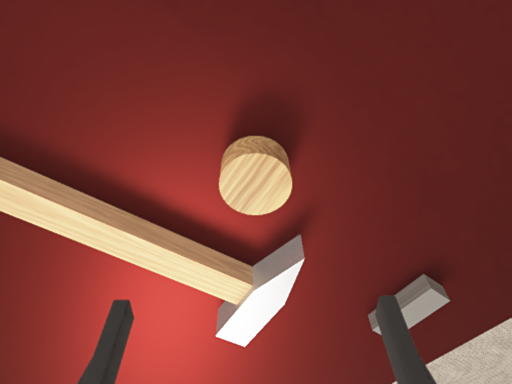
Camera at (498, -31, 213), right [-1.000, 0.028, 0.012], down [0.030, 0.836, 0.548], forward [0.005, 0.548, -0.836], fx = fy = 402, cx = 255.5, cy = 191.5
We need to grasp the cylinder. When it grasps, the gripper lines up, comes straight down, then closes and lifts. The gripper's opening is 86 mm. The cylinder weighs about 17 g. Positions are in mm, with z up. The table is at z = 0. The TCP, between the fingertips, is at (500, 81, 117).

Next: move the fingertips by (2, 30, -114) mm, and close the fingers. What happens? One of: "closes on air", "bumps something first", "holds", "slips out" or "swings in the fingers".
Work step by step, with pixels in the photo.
Open fingertips: (182, 197) and (318, 196)
Their height above the table: 3 mm
Way in: clear.
The fingers overlap it by 19 mm from their tips.
They meet a corner or a slope.
That's too steep for friction to hold.
Answer: slips out

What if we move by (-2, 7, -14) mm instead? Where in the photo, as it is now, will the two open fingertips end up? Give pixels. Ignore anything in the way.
(149, 291) and (369, 288)

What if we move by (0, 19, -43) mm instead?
(162, 263) and (347, 261)

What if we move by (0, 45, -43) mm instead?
(171, 302) and (342, 299)

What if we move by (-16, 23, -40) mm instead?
(197, 272) and (381, 269)
